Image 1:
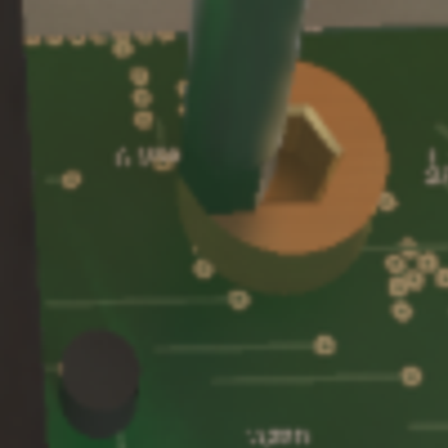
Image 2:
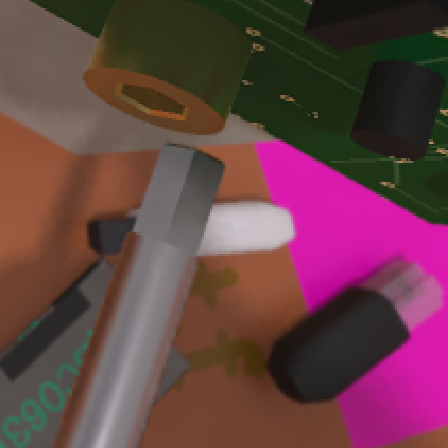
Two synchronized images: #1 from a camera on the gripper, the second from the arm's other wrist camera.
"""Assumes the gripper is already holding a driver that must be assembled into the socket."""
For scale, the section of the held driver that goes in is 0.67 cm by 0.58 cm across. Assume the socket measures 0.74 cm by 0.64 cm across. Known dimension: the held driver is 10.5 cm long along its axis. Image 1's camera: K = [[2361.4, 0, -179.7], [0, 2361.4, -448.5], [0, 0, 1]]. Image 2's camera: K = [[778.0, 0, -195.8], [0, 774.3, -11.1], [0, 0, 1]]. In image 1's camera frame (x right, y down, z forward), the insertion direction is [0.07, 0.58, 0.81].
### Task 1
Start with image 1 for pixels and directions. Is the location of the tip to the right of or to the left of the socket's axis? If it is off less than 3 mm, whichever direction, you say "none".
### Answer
Left

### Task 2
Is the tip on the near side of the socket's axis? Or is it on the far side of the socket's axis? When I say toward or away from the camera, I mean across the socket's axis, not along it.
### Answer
Near side

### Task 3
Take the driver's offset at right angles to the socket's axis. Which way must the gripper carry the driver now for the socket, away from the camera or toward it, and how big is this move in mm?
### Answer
Away from the camera, 4.2 mm.

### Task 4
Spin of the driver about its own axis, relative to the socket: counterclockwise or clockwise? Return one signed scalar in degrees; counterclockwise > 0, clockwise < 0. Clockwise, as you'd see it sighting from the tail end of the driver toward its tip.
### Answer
0

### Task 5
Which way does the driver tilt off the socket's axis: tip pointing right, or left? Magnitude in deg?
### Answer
1° right

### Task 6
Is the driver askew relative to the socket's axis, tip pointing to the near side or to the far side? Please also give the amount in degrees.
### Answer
1° to the far side
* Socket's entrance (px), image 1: [284, 153]
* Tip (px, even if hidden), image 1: [226, 175]
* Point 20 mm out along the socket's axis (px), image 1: [310, 39]
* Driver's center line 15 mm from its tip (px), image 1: [236, 94]
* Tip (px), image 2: [193, 155]
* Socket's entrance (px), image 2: [150, 101]
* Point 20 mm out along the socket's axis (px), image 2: [79, 278]
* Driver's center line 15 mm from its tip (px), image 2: [145, 297]
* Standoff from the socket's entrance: 4.0 mm
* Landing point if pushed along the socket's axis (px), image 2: [206, 121]
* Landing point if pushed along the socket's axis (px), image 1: [222, 195]

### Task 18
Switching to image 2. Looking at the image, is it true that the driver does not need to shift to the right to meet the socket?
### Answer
Yes

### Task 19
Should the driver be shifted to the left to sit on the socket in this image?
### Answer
Yes
